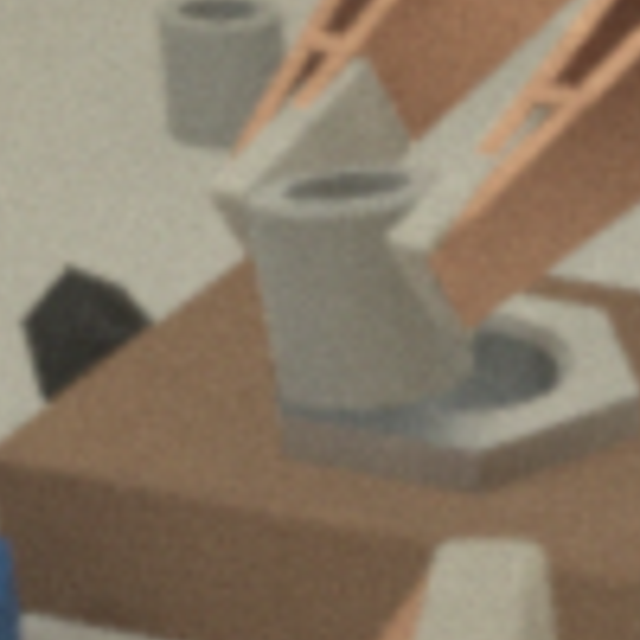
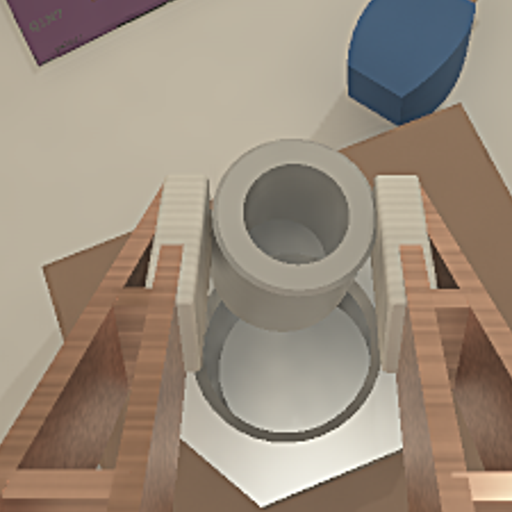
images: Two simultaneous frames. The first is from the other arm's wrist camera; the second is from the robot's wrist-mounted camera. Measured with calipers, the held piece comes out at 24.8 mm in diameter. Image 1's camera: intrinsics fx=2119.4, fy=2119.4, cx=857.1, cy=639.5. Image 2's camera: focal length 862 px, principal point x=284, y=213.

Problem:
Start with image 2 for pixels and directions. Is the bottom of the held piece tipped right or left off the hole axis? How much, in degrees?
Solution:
9° left

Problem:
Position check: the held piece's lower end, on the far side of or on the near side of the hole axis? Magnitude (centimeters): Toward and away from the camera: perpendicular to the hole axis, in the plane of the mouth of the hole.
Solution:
1.37 cm to the far side

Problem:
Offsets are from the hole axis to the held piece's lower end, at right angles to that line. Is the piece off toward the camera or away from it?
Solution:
away

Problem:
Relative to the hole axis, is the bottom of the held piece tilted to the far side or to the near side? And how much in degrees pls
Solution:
5° to the far side

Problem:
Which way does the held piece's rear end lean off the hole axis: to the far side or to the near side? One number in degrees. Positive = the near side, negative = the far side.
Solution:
5
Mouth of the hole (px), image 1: x=451, y=359
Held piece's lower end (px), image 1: x=377, y=378
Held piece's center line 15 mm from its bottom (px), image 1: x=359, y=264
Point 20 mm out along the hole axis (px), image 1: x=447, y=218
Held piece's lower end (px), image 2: x=281, y=261
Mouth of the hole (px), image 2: x=286, y=344
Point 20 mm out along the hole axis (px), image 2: x=275, y=313
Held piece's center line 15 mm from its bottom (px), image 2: x=289, y=234
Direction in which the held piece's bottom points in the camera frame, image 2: [-0.09, 0.34, 0.94]
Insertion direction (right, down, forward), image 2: [0.08, 0.37, 0.93]
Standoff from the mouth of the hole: 0.23 cm
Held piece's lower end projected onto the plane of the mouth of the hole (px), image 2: x=282, y=265
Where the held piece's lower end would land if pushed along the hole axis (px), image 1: x=378, y=394

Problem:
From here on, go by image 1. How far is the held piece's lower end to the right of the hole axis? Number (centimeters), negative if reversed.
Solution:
-0.97

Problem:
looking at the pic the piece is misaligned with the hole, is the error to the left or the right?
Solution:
to the left
